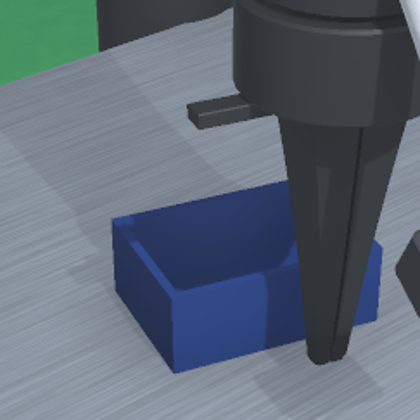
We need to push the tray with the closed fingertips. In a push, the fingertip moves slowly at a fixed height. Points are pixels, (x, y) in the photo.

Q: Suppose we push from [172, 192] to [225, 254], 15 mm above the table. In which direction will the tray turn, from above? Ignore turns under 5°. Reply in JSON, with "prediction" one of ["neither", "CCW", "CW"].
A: {"prediction": "neither"}
